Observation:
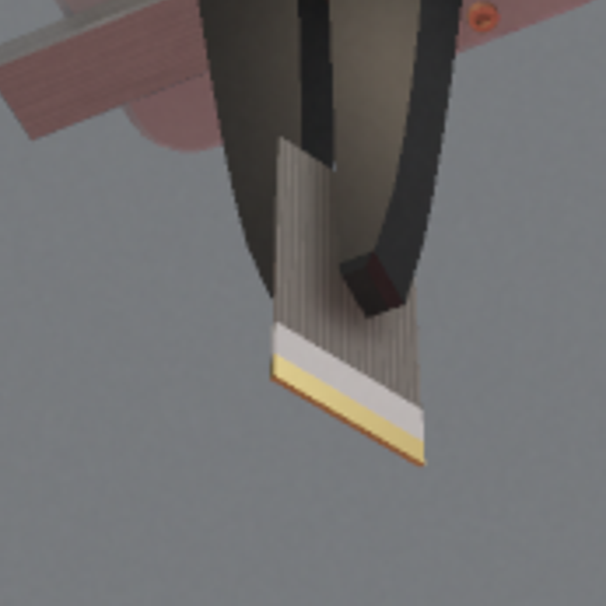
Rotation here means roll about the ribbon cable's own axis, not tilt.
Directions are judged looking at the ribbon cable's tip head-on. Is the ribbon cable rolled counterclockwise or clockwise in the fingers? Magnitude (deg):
27° counterclockwise
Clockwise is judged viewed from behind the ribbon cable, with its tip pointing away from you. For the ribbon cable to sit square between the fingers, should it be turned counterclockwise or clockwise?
counterclockwise
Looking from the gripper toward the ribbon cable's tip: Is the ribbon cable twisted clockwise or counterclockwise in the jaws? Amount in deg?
27° clockwise
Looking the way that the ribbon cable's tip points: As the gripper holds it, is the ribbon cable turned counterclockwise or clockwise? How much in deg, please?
27° clockwise
